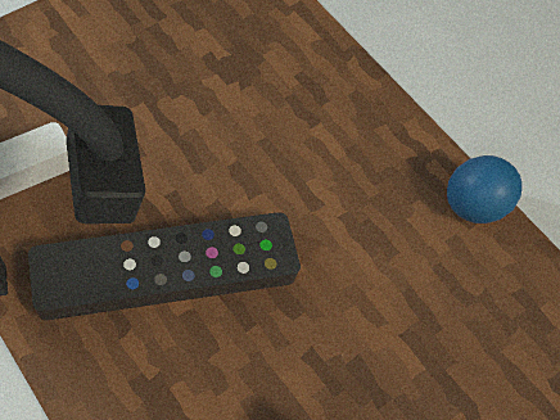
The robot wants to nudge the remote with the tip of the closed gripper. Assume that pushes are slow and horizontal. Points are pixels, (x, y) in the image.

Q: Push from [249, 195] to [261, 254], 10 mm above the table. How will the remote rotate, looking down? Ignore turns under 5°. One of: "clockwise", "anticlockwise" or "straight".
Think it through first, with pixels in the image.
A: In the image, it goes mostly down.
The center of mass is at [164, 265].
The push's line passes right of the center of mass.
Pushing down, right of the center of mass, turns it clockwise.
Answer: clockwise
